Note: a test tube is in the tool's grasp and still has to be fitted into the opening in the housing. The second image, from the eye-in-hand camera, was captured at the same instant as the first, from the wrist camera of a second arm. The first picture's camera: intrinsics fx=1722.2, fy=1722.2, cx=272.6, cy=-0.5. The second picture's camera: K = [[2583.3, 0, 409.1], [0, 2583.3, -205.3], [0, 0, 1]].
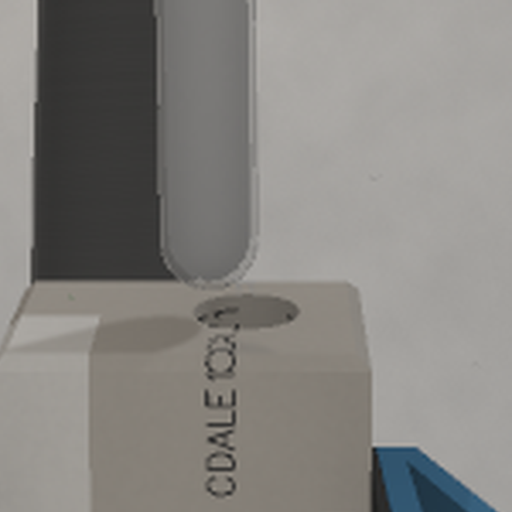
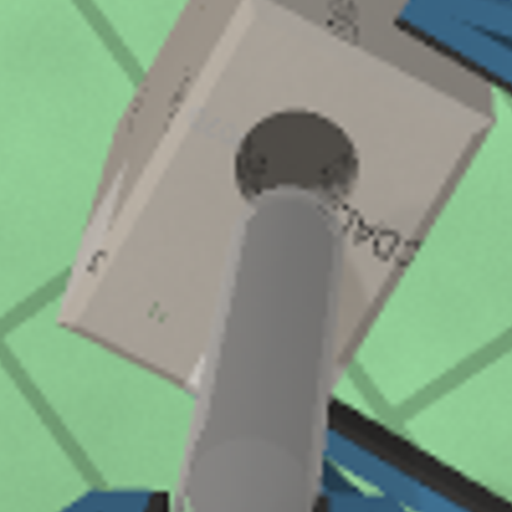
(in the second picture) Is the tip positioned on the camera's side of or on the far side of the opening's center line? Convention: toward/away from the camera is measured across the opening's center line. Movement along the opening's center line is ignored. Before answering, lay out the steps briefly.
The second picture: tip at (291, 223), opening at (296, 168)
The first picture: tip at (210, 287), opening at (246, 311)
Let g be the gap along the axis, d the offset away from the second picture's camera, and s the offset to the right in the second picture
s ≈ 0.0 mm
In the second picture it looks 4.2 mm out along the axis: 0.36 g + 0.93 d = 4.2
In the first picture it looks 2.1 mm out along the axis: 0.95 g - 0.12 d - 0.3 s = 2.1
Solving: g = 2.7 mm, d = 3.5 mm
So: Far side

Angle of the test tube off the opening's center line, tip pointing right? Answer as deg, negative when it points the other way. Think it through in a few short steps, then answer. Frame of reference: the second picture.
Tip at (291, 223)
30 mm back along its center line: (263, 394)
If it were straight, that would be at (273, 394)
The difference has a component of 9.6 px left
At about 15.02 px/mm, that's 9.6 / 15.02 = 0.6 mm
Its rear end leans asin(0.6 / 30) = 1° that way, so its tip points right
So: 1
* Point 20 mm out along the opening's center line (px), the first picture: (245, 94)
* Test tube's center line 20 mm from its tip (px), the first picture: (206, 66)
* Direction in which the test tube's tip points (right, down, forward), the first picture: [0.01, 0.99, 0.13]
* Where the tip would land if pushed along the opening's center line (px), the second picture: (292, 210)
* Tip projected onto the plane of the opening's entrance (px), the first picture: (210, 316)
